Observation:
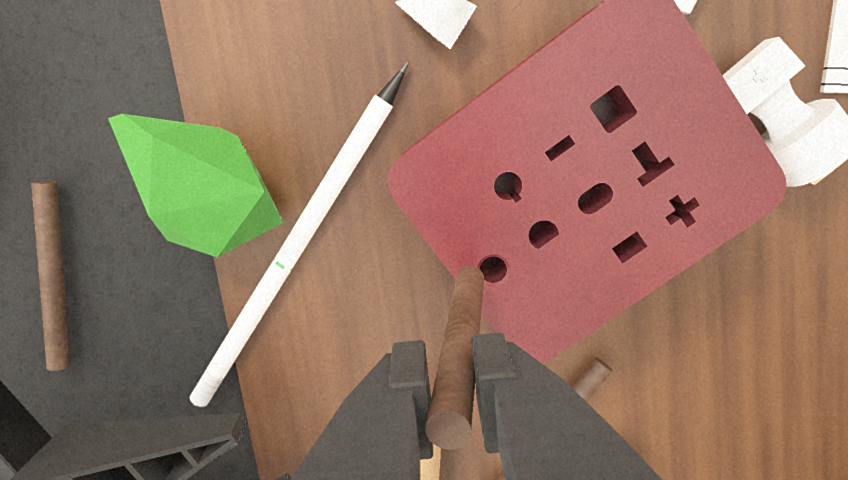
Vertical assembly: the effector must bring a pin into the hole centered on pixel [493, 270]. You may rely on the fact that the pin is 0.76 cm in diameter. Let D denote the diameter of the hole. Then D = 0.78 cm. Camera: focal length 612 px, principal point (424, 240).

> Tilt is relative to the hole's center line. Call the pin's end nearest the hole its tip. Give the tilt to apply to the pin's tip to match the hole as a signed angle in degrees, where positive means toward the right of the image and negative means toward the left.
-7°

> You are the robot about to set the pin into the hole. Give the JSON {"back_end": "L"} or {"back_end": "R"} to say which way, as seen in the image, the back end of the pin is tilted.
{"back_end": "L"}

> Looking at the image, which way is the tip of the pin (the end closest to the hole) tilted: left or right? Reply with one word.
right

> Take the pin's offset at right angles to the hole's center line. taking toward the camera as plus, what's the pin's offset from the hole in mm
+1.9 mm

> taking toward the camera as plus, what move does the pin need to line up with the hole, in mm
-1.9 mm

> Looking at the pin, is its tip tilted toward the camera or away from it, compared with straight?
toward

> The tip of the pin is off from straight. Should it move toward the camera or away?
away

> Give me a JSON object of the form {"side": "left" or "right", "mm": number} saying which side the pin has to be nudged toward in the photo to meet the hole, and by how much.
{"side": "right", "mm": 6.9}

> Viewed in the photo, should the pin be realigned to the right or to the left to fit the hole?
Right
